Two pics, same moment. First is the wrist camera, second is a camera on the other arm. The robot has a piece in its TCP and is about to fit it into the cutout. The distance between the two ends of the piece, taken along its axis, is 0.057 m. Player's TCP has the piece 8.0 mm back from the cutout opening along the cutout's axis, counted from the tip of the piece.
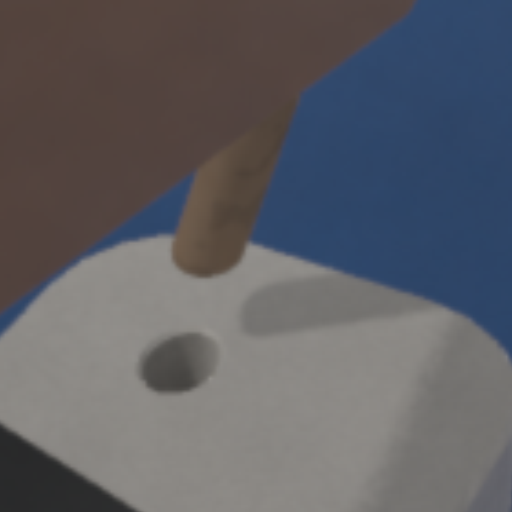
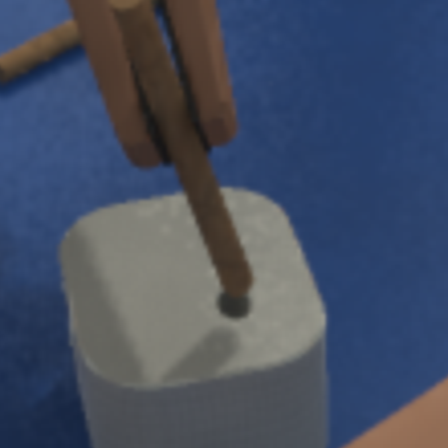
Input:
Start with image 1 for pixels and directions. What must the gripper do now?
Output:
Tilt the piece's back end 12.5° left and 5.7° away from the camera, pivoting on its tip. Roll it 3.6° counterclockwise, as seen from its back end. Shift the piece 2 mm left and 4 mm towards the camera. Then slide it straight in.
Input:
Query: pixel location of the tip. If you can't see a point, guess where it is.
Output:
[208, 247]
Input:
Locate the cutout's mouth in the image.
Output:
[181, 359]
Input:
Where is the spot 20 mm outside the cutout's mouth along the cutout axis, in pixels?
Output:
[189, 147]
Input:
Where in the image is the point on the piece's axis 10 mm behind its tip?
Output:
[241, 152]
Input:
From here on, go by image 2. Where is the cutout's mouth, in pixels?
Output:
[233, 302]
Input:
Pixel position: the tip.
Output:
[237, 280]
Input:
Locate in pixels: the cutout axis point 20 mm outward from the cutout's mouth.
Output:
[227, 206]
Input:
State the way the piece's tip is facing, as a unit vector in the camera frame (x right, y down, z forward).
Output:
[0.21, 0.76, 0.62]
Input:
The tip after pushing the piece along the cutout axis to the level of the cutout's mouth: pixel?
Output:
[239, 318]
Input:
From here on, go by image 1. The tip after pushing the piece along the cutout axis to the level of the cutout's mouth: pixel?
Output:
[205, 329]
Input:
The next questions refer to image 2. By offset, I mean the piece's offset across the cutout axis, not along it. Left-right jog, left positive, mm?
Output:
1 mm
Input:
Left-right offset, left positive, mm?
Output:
-1 mm
